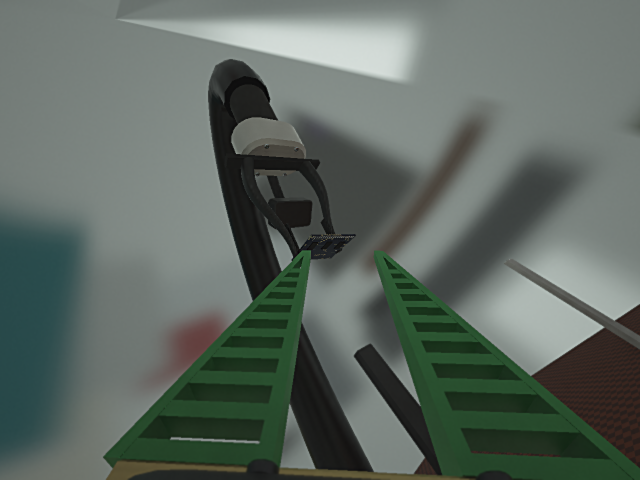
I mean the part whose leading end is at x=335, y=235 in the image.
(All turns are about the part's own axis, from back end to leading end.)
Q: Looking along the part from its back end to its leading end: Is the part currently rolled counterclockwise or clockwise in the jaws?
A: Counterclockwise
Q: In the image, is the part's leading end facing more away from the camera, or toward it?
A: Toward
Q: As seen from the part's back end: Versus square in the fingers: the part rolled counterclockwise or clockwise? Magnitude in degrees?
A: Counterclockwise, 10 deg
